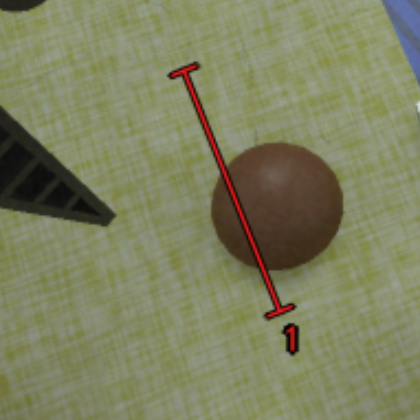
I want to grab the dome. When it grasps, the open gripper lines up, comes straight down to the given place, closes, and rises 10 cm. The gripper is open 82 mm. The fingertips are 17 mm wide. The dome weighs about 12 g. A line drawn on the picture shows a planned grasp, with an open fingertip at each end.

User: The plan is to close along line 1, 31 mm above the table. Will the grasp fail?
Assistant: Yes.
